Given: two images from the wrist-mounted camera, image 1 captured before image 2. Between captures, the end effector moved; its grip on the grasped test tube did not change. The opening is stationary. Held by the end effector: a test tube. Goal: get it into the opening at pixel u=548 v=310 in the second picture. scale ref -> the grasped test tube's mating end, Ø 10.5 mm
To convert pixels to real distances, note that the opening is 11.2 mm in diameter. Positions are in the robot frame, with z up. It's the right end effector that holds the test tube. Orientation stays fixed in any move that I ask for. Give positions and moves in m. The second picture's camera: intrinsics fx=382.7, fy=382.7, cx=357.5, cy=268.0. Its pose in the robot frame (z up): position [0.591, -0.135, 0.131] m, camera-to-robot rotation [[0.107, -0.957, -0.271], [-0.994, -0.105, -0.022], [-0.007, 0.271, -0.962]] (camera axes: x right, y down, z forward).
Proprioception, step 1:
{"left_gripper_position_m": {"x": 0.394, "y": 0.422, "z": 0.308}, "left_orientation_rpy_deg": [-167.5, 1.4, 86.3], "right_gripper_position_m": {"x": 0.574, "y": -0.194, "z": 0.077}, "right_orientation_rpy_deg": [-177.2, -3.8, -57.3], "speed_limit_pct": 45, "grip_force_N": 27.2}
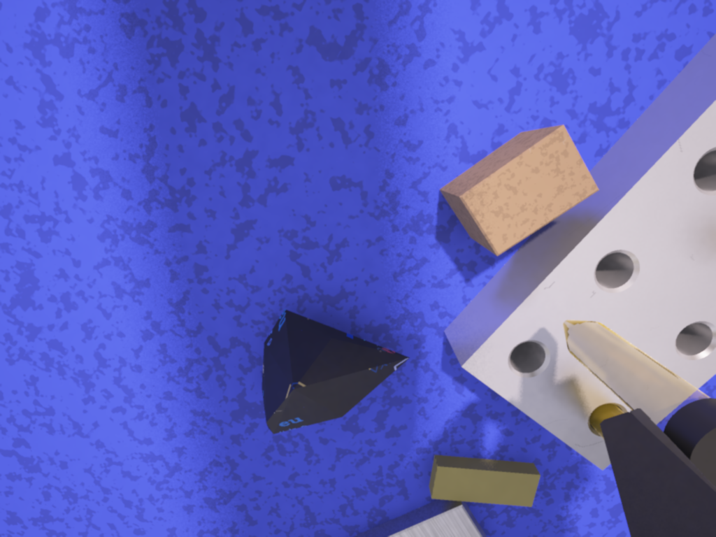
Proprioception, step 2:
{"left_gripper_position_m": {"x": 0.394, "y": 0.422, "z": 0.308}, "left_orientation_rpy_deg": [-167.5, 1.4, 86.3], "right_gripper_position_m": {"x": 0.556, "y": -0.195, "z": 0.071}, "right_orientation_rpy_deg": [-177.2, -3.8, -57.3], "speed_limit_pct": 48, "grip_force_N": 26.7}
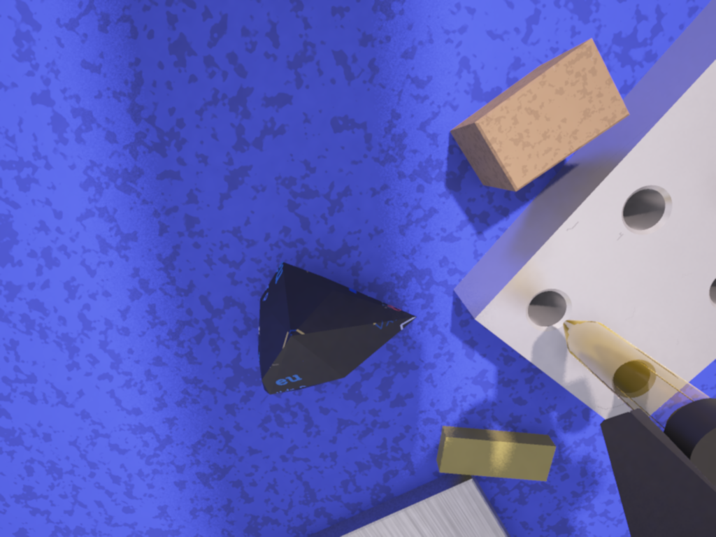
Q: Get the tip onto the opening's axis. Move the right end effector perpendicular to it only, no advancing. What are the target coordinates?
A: {"x": 0.557, "y": -0.193, "z": 0.071}
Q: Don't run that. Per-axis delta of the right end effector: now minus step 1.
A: {"x": -0.018, "y": -0.001, "z": -0.006}
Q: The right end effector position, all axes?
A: {"x": 0.556, "y": -0.195, "z": 0.071}
